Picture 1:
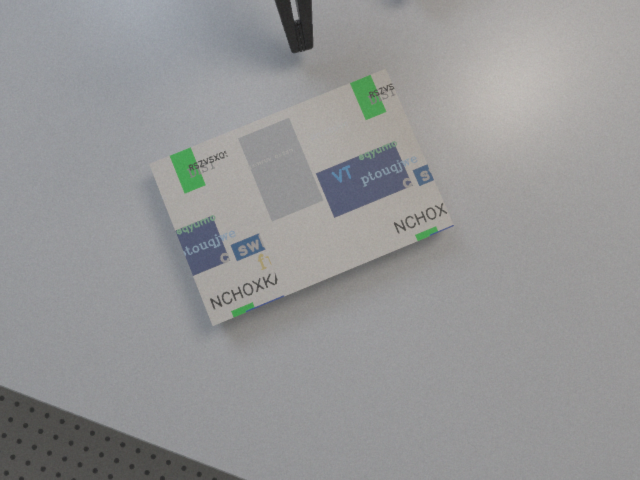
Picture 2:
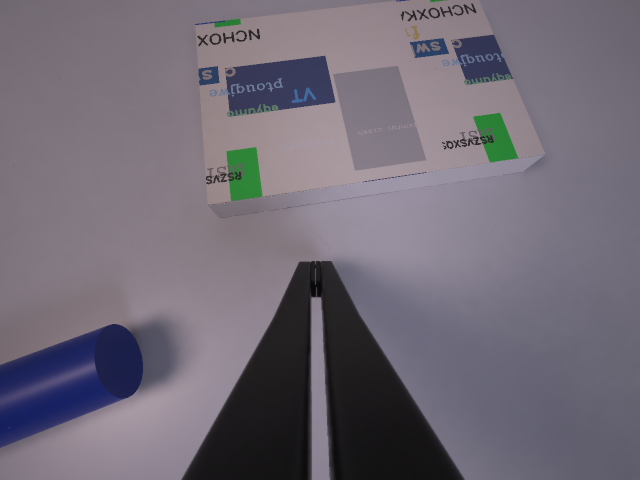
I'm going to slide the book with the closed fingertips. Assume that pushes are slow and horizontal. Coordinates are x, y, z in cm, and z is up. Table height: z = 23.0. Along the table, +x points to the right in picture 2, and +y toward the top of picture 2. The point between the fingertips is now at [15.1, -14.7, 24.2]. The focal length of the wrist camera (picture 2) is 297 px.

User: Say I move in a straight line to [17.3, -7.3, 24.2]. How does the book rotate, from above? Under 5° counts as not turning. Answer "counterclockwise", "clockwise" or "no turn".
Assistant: no turn

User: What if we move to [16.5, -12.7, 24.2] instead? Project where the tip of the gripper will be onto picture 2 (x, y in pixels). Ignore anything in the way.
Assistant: [342, 231]

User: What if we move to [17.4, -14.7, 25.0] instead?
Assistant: [362, 265]
